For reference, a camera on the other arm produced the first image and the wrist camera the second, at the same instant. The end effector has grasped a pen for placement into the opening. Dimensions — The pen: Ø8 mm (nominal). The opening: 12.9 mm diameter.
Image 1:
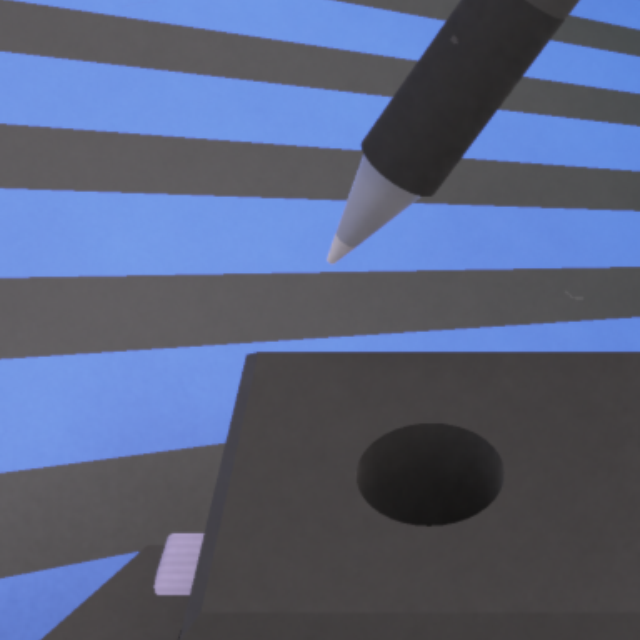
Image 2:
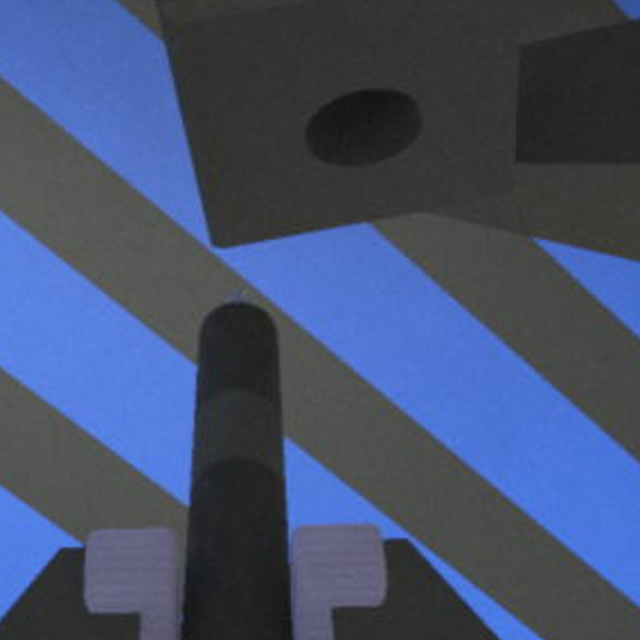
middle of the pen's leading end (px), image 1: (330, 261)
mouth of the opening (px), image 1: (430, 472)
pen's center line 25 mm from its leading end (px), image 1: (484, 48)
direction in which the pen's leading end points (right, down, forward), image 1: [-0.56, 0.71, 0.42]
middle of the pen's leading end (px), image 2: (238, 292)
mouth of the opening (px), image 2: (364, 128)
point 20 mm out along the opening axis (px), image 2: (402, 284)
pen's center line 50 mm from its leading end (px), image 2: (237, 545)
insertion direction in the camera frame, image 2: [-0.15, -0.80, 0.58]
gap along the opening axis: 11.2 mm
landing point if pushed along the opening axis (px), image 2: (224, 208)
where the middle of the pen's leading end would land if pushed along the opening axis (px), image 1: (337, 356)
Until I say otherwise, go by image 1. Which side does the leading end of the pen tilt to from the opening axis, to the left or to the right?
left
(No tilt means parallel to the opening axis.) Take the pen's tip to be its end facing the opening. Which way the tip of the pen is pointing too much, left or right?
It points too much to the left.
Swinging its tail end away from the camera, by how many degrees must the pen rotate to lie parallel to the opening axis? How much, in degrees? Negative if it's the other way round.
-1
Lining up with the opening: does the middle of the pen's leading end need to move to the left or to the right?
right
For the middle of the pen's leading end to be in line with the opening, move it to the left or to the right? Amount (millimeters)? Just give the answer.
right, 8.1 mm
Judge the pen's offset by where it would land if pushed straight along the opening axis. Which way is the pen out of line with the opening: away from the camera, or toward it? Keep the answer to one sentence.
It is out of line away from the camera.
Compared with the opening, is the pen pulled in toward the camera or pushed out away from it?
Pushed out
